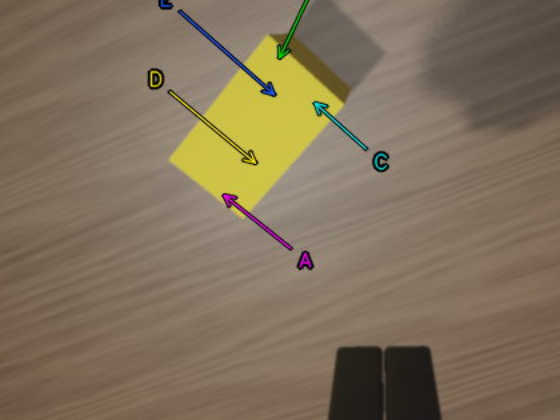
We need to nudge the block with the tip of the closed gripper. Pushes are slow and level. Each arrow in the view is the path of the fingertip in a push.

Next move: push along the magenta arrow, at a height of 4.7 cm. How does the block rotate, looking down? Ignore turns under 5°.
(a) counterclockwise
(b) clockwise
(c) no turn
b
